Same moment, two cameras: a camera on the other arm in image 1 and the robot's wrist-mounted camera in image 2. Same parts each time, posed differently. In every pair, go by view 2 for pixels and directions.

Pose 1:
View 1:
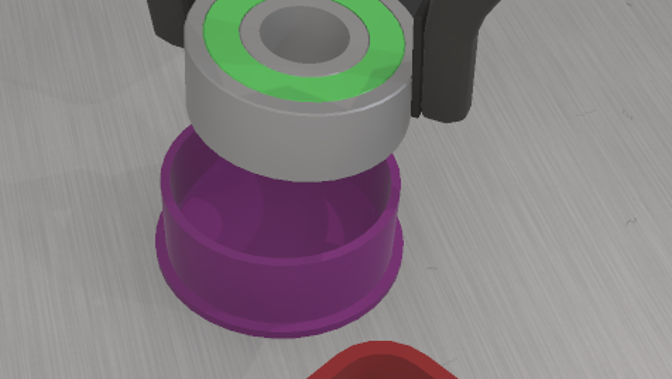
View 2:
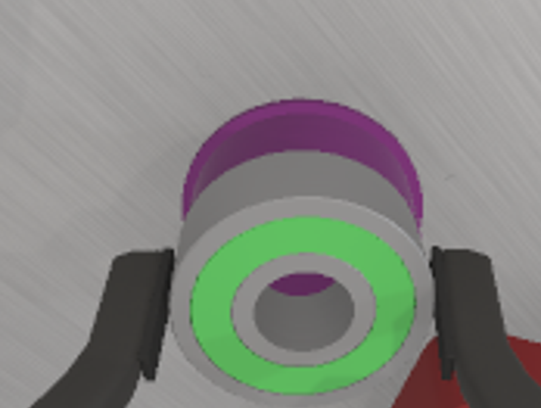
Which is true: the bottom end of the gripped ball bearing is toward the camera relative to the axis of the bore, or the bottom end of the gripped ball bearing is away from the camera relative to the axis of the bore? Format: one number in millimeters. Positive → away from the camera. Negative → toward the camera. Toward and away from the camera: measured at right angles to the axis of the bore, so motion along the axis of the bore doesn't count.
-7.3

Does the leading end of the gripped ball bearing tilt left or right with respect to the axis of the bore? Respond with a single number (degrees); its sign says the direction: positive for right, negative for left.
-2
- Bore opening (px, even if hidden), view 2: (303, 258)
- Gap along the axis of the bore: 10.7 mm

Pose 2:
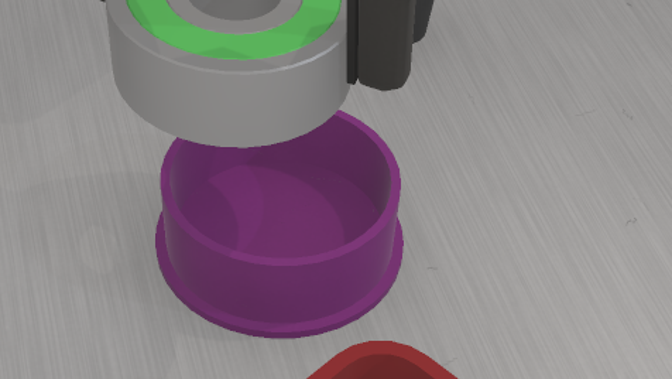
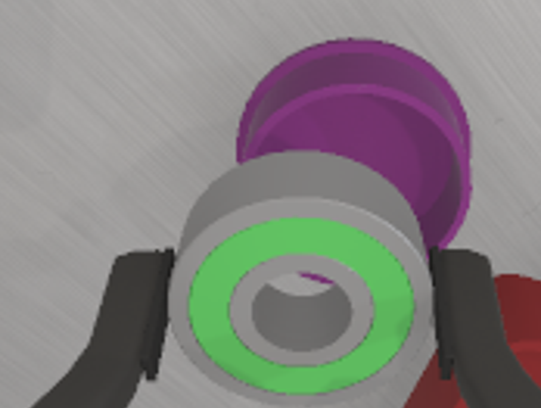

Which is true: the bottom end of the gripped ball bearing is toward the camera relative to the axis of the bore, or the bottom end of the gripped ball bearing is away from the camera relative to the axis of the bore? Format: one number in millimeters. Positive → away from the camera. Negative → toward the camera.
+0.3

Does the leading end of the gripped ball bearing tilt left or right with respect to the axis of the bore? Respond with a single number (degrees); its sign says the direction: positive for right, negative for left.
-2
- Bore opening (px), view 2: (355, 193)
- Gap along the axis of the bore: 20.2 mm

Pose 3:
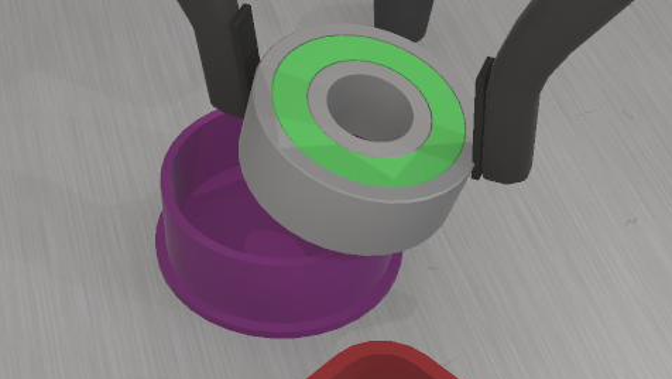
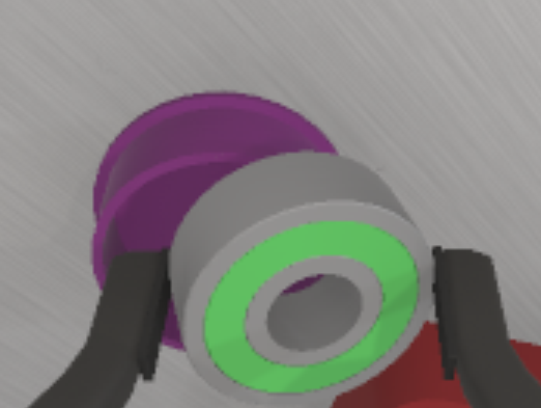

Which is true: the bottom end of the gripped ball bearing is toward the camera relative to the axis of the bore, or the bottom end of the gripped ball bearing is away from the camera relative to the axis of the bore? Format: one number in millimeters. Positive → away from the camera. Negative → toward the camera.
-4.2

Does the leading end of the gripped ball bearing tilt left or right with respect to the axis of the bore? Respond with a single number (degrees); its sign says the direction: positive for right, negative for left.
-12
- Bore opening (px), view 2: (224, 264)
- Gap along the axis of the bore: 4.2 mm

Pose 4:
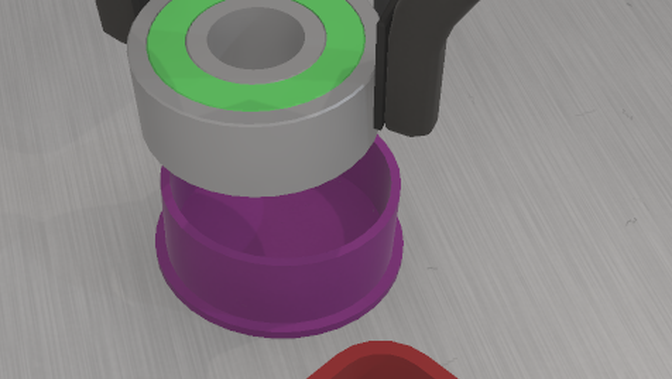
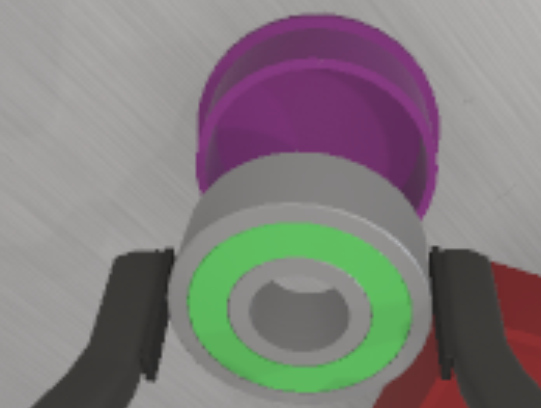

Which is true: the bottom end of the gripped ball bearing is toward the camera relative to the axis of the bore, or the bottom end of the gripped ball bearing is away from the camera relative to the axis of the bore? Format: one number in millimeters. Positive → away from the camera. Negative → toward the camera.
+5.3

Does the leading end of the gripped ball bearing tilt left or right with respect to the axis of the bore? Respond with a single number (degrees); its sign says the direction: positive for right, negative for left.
+2
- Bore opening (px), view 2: (317, 174)
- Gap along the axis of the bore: 17.7 mm

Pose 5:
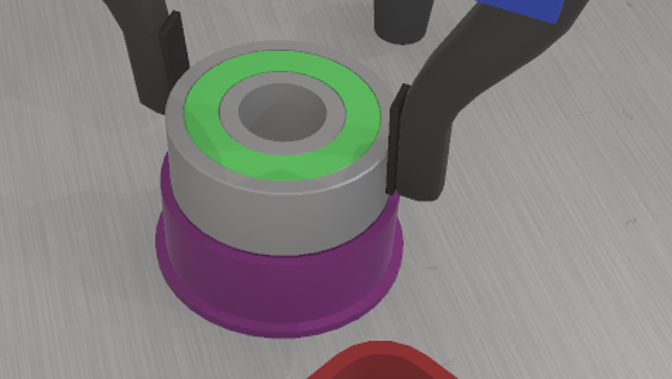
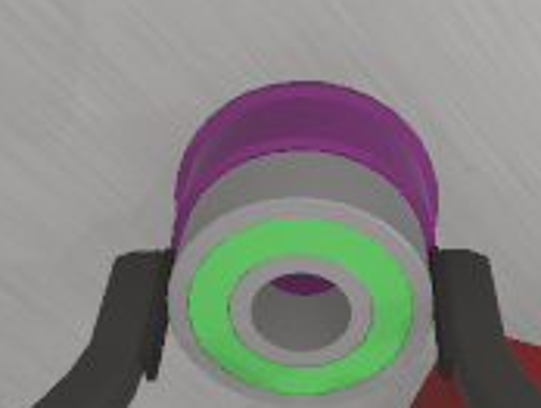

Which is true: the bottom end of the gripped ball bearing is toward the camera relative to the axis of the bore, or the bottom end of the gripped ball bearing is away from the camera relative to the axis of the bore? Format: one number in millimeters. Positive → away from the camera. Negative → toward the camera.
0.0

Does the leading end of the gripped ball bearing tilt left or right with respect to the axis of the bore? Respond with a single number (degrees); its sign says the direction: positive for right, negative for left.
0
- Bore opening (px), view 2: (304, 257)
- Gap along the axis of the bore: 0.5 mm
